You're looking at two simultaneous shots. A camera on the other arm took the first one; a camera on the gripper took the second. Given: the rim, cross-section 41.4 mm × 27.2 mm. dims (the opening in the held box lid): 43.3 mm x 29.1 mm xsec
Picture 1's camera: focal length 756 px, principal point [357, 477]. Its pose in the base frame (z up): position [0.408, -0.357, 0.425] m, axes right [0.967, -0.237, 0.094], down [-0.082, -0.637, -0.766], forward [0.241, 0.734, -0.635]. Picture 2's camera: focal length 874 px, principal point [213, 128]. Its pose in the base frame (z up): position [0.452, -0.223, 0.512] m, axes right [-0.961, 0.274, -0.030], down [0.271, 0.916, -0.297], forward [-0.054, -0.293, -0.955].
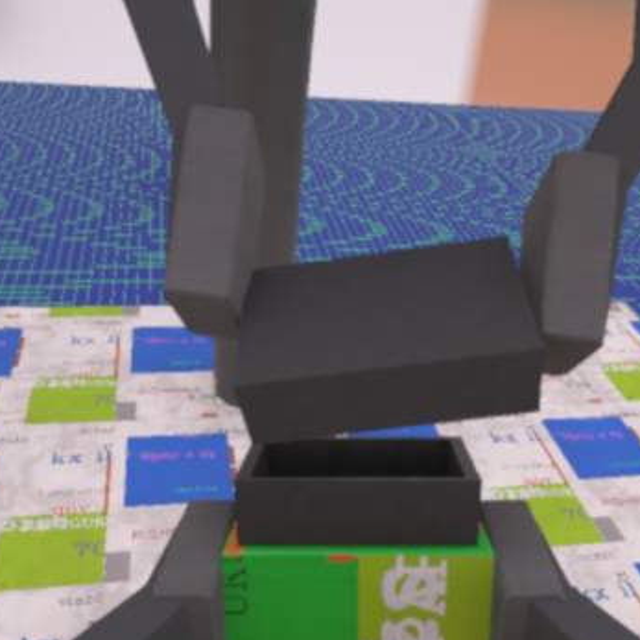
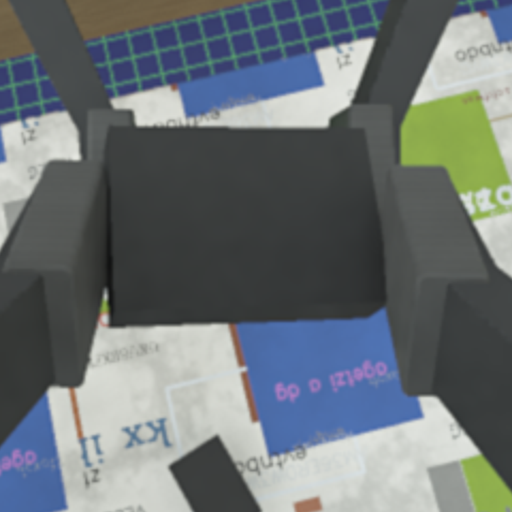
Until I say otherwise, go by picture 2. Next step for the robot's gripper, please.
Swing the held box lid's rear end 7 degrees left and 29 degrees down in the image, pivoting on its leading end. Shift the held box lid 5 mm right and 3 mm down in the image. Then push it straight on.

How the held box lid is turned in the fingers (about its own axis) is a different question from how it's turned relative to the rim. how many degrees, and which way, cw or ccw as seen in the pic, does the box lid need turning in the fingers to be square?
6° cw
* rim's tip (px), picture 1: [357, 456]
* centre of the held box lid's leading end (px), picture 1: [388, 367]
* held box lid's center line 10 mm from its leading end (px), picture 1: [382, 319]
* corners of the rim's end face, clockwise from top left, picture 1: [254, 436], [461, 436], [482, 480], [233, 480]
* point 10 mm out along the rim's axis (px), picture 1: [357, 403]
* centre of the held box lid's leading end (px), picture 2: [233, 236]
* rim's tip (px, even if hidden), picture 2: [251, 235]
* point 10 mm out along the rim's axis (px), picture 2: [257, 245]
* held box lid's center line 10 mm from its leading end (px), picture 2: [245, 217]
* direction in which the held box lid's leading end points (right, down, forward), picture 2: [-0.19, 0.42, 0.89]
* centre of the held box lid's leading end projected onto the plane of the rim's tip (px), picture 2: [225, 220]
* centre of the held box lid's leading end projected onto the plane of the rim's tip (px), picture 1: [386, 461]

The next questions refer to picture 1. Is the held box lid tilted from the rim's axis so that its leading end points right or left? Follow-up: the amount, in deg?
7 degrees right

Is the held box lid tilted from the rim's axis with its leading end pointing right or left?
right

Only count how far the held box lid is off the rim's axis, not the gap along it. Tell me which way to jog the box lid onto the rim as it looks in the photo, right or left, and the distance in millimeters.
Left, 5 millimeters
